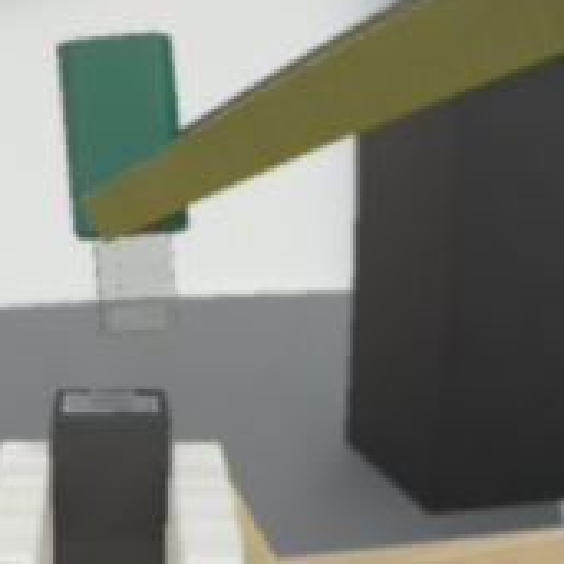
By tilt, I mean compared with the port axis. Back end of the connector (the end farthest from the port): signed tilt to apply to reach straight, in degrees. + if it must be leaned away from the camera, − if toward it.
-12°

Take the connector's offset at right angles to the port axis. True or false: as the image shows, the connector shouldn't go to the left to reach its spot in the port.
False

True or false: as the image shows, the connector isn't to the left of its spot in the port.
True

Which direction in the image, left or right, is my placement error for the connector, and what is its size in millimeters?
Right, 4 mm

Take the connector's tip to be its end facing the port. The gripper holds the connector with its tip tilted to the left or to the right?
The tip is tilted to the right.

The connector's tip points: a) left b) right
b

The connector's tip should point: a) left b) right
a

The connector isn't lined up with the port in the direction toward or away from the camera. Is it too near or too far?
Too far

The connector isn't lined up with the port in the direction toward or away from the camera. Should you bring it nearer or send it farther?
Nearer
